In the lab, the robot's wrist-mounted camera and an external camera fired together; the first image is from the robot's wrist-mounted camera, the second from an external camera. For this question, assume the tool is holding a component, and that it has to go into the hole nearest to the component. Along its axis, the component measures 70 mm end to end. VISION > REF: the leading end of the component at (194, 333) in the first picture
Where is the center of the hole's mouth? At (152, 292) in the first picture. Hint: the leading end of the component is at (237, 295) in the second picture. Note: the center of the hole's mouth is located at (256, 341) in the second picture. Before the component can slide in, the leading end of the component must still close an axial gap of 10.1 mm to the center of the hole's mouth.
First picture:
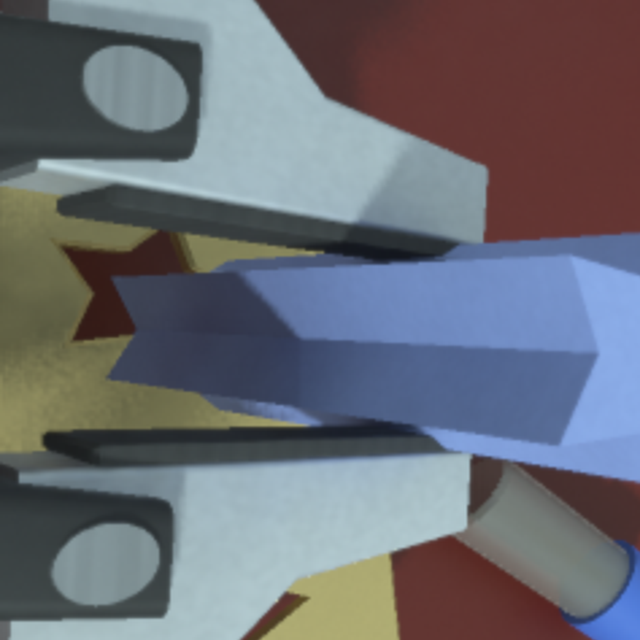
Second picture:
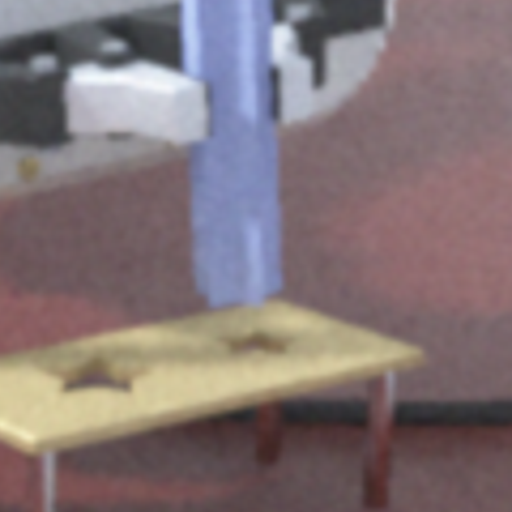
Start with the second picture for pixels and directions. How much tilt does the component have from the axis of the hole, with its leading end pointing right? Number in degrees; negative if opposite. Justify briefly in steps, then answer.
Leading end at (237, 295)
50 mm back along its center line: (227, 34)
If it were straight, that would be at (246, 31)
The difference has a component of 18.2 px left
At about 5.52 px/mm, that's 18.2 / 5.52 = 3.3 mm
Its tail end leans asin(3.3 / 50) = 4° that way, so its leading end points right
Answer: +4
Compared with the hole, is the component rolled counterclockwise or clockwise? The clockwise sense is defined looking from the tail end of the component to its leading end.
clockwise
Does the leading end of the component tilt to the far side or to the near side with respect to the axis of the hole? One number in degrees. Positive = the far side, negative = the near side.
+3
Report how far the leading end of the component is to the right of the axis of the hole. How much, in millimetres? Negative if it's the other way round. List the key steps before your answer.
Leading end at (237, 295), hole at (256, 341)
Gap along the axis ≈ 10.1 mm
Pushed straight in, it lands at (236, 346)
Its miss has a component of 20.3 px left
Scale that way ≈ 5.29 px/mm
Offset = 20.3 / 5.29 = 3.8 mm
Answer: -3.8
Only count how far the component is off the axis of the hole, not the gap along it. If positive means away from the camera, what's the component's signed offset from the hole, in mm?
-3.5 mm
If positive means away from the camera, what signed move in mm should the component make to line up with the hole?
+3.5 mm
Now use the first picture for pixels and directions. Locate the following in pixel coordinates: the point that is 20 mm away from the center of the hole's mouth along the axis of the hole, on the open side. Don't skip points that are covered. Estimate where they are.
(225, 273)
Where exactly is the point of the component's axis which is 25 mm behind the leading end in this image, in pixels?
(306, 339)
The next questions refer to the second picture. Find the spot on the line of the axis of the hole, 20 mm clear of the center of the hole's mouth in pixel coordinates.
(260, 240)
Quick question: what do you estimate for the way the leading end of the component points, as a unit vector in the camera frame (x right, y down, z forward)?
[0.07, 0.93, 0.37]
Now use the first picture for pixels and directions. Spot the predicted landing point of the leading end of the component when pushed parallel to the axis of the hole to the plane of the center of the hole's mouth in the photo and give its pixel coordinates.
(159, 339)
